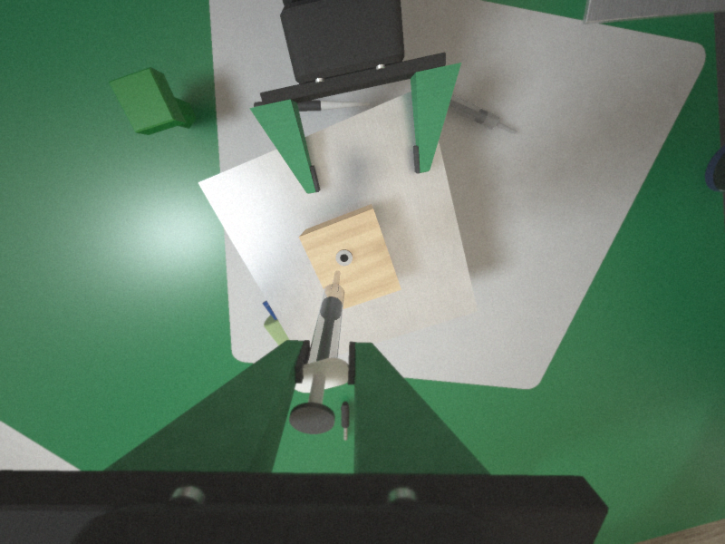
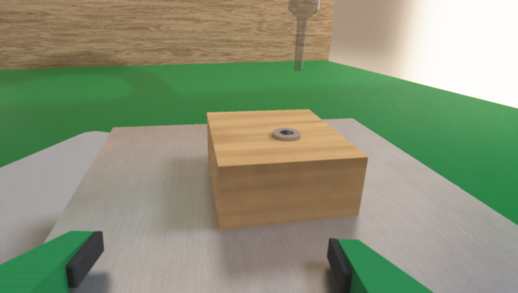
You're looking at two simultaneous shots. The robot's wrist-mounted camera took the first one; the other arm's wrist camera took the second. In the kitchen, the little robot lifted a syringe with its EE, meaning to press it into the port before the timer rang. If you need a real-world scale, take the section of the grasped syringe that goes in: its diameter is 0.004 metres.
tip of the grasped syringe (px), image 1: (337, 272)
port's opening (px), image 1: (344, 258)
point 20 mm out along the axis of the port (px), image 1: (342, 268)
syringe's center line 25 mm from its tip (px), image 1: (333, 296)
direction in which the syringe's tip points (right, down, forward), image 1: [0.00, -0.48, 0.88]
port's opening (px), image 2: (286, 132)
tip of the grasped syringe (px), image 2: (297, 70)
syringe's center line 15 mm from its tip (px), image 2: (301, 28)
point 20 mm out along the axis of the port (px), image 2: (289, 83)
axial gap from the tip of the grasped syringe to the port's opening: 24.8 mm
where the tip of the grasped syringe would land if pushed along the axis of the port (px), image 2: (293, 132)
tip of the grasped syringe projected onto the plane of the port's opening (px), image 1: (340, 259)

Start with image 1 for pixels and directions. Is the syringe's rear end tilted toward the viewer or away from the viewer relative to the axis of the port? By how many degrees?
7° away

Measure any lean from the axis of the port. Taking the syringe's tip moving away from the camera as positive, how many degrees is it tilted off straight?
-7°

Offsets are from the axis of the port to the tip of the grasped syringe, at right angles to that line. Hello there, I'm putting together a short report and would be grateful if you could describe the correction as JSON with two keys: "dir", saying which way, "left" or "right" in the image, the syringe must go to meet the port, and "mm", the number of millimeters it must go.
{"dir": "right", "mm": 2.5}

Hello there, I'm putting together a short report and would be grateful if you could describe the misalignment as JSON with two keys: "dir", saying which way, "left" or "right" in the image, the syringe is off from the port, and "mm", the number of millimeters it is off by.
{"dir": "left", "mm": 2.5}

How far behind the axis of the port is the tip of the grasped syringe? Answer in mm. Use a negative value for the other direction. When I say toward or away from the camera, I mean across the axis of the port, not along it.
1.4

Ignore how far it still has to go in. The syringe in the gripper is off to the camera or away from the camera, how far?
Away from the camera, 1.4 mm.

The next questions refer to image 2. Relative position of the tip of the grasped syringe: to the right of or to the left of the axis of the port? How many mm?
2.7 mm right

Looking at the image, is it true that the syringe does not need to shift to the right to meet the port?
Yes

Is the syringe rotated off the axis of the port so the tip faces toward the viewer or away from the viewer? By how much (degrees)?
7° toward

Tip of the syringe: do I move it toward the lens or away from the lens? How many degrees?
Away from the lens, 7°
